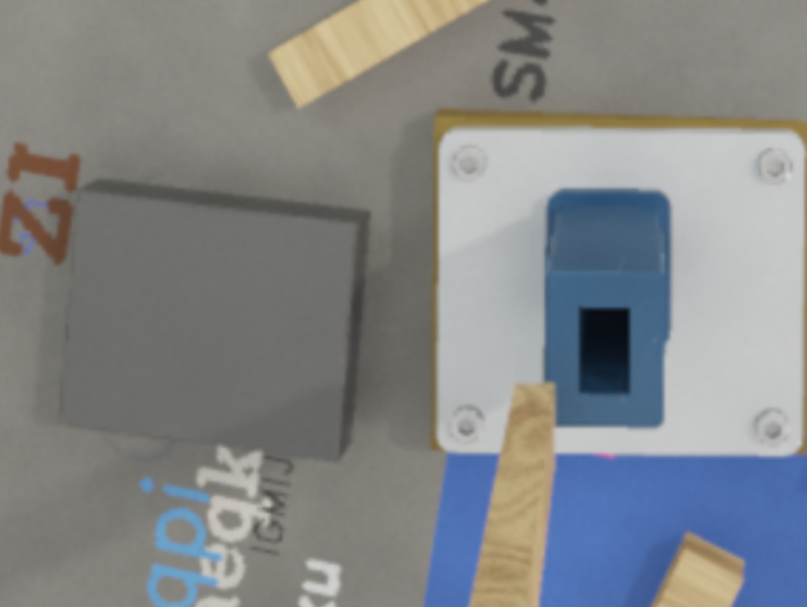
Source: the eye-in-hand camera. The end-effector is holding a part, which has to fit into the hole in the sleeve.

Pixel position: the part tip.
(534, 421)
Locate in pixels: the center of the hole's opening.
(604, 350)
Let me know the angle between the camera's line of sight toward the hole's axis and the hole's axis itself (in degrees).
22
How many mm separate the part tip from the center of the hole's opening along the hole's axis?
0.1 mm
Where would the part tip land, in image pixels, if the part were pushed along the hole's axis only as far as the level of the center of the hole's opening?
(534, 421)
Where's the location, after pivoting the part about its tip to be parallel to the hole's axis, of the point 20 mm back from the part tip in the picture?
(524, 489)
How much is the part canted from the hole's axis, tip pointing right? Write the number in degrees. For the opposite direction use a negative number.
0
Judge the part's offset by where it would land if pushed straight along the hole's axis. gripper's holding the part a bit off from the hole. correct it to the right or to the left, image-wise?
to the right
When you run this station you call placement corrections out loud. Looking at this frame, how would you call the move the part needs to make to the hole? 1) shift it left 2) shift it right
2
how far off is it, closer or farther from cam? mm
farther, 11.7 mm
